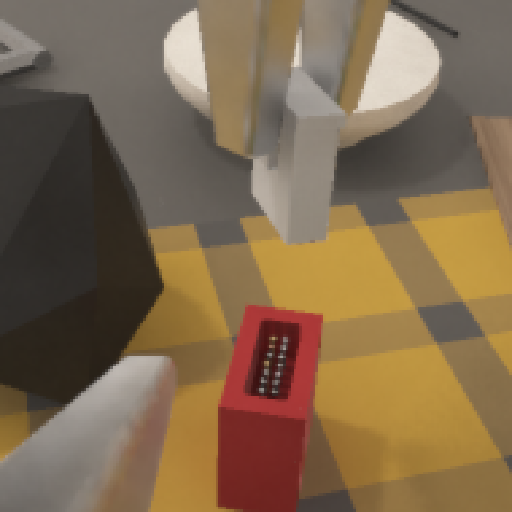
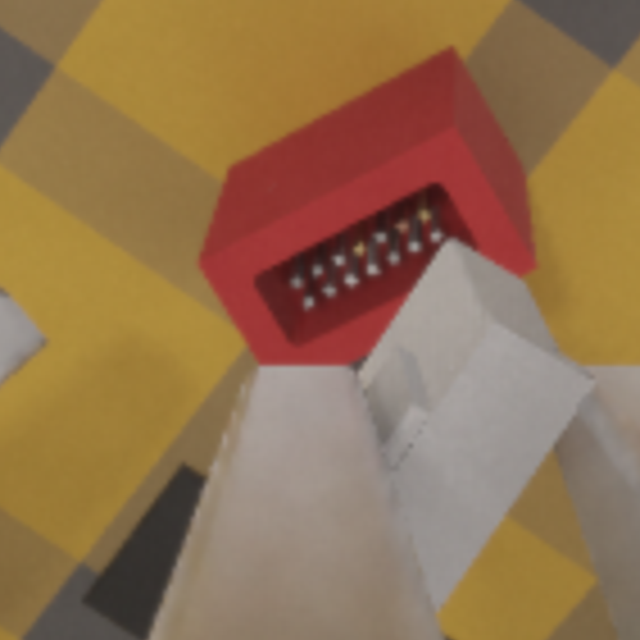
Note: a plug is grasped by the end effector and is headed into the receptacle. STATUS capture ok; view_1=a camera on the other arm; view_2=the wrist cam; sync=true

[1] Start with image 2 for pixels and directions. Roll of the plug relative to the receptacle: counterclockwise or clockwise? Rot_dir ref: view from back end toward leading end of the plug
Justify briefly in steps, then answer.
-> Across its leading end, its midline runs from (353, 461) to (488, 259)
Matched to the receptacle, that would run from (312, 421) to (529, 299)
So it's rolled about 27° counterclockwise
Answer: Counterclockwise
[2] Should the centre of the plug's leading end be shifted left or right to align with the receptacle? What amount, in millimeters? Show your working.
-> Leading end at (420, 361), receptacle at (365, 265)
Gap along the axis ≈ 25.0 mm
Pushed straight in, it lands at (423, 235)
Its miss has a component of 55.8 px right
Scale that way ≈ 12.44 px/mm
Offset = 55.8 / 12.44 = 4.5 mm
Answer: Left, 4.5 mm
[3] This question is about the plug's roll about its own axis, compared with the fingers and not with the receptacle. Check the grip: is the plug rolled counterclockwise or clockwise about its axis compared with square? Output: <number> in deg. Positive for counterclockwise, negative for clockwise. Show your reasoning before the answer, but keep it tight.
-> Across its leading end, its midline runs from (353, 461) to (488, 259)
Square in the fingers, that would run from (417, 478) to (423, 241)
So it's rolled about 32° clockwise
Answer: -32
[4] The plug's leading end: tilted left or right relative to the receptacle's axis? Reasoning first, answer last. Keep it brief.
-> Leading end at (420, 361)
20 mm back along its center line: (457, 480)
If it were straight, that would be at (417, 500)
The difference has a component of 38.7 px right
At about 17.23 px/mm, that's 38.7 / 17.23 = 2.2 mm
Its back end leans asin(2.2 / 20) = 6° that way, so its leading end points left
Answer: Left
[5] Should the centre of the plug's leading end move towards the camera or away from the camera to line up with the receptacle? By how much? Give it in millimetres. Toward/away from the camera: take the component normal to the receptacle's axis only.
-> Away, 3.0 mm
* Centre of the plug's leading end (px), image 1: (287, 215)
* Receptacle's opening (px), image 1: (274, 357)
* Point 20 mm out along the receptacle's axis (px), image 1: (280, 263)
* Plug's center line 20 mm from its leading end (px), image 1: (298, 91)
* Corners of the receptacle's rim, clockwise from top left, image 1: (261, 318), (303, 324), (288, 401), (242, 394)
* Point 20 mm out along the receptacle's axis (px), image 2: (355, 366)
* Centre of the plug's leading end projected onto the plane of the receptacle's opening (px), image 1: (278, 335)
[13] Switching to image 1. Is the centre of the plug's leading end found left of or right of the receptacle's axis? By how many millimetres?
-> Right, 0.5 mm
